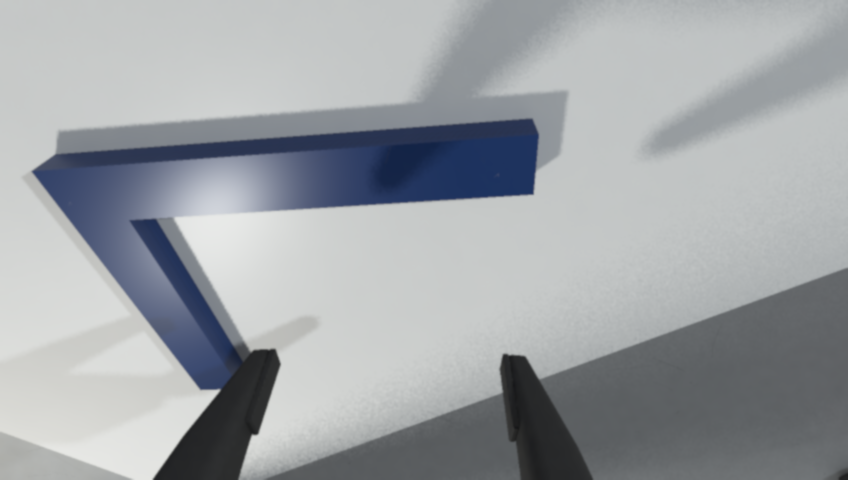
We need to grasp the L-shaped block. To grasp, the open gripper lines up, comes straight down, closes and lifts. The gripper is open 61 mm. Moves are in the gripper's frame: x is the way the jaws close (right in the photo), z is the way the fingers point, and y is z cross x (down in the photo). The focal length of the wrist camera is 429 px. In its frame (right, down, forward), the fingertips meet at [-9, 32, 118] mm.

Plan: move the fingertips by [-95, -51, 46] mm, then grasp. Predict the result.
The fingers miss it, and close on air.

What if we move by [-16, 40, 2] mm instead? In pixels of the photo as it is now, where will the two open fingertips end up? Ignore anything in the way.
[257, 418] and [437, 423]

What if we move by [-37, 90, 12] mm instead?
[244, 454] and [385, 457]

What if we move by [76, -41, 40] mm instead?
[554, 157] and [770, 161]

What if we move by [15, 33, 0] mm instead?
[347, 417] and [536, 421]

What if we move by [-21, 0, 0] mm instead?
[202, 353] and [423, 359]

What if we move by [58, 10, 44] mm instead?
[474, 275] and [641, 279]
